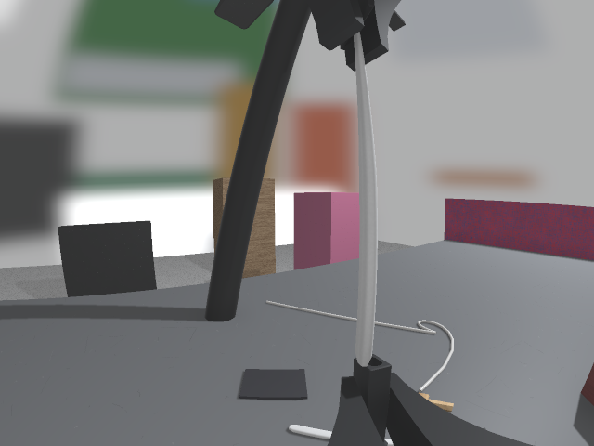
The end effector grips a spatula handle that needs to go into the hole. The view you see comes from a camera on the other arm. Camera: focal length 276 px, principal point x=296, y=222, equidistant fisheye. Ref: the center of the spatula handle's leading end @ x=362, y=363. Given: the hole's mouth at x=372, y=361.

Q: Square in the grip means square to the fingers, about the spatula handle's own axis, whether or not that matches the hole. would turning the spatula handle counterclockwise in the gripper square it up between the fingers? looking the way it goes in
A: yes
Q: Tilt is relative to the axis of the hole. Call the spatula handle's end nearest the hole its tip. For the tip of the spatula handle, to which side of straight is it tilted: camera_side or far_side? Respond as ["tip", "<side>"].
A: ["tip", "far_side"]
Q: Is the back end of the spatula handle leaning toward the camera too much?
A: Yes
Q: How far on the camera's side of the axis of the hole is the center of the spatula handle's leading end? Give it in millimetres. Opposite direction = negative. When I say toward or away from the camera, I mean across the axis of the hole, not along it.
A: 7.8
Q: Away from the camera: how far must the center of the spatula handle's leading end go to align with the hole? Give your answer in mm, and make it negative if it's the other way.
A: 7.8
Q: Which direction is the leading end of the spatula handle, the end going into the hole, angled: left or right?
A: left
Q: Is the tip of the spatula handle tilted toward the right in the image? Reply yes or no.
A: no
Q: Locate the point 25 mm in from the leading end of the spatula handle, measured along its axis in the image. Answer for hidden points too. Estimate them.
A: x=367, y=292
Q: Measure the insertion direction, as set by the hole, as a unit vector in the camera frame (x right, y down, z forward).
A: [0.03, 0.99, -0.10]
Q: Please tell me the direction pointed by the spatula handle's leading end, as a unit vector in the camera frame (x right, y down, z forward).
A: [-0.01, 1.00, -0.04]
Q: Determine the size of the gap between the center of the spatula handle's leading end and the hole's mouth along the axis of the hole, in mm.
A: 2.4
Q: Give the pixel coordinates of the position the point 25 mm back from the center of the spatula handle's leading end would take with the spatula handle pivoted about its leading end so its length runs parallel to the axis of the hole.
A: x=363, y=292
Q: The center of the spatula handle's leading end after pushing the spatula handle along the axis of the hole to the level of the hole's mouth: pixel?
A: x=362, y=369
